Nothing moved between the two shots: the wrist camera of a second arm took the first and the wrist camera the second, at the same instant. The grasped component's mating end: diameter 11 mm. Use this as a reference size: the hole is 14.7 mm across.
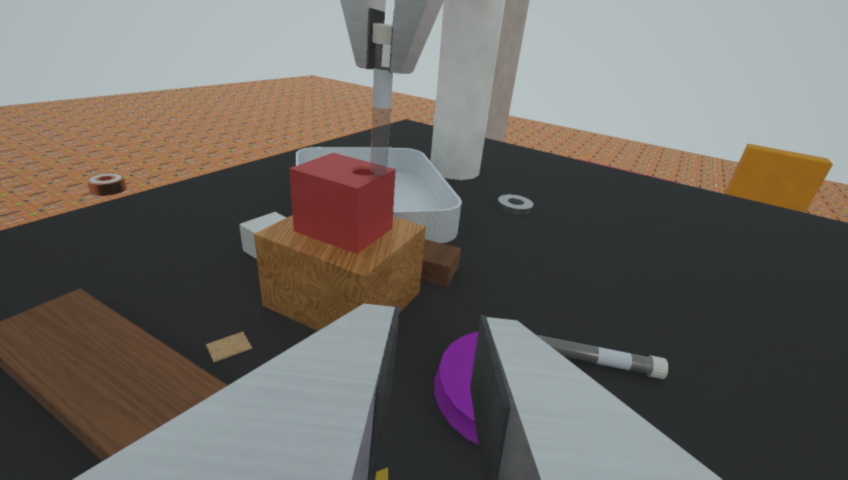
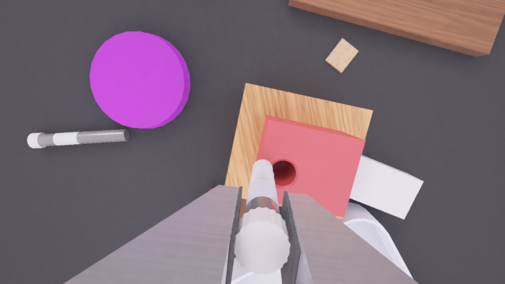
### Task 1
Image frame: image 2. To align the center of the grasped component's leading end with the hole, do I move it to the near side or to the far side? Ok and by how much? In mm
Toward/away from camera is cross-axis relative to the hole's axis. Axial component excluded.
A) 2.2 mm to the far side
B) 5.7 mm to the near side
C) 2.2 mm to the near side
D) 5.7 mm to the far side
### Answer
D
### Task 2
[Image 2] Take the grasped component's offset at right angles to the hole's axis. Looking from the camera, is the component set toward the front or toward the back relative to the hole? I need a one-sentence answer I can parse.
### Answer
It is set toward the front.
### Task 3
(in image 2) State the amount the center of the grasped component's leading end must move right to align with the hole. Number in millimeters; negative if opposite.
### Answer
10.3
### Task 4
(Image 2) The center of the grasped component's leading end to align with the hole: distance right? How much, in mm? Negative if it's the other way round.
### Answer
10.3
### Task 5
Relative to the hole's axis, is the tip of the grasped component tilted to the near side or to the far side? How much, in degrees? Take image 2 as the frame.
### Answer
Far side, 2°
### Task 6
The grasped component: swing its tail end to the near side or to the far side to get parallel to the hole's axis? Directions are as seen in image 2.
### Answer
Far side
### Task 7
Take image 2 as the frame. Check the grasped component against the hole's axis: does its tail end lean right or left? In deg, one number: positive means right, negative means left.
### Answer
-1
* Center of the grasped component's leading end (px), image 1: (378, 172)
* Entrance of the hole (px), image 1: (364, 170)
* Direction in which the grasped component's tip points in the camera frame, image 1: [-0.10, 0.86, 0.51]
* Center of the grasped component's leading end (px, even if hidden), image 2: (262, 168)
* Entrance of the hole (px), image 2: (283, 173)
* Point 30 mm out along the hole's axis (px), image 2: (289, 191)
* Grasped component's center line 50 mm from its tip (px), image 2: (262, 198)
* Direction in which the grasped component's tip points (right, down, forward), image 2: [0.04, -0.12, 0.99]
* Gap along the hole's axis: 1.8 mm
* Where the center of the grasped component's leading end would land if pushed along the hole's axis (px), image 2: (262, 168)
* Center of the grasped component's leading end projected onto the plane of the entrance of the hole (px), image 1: (378, 175)
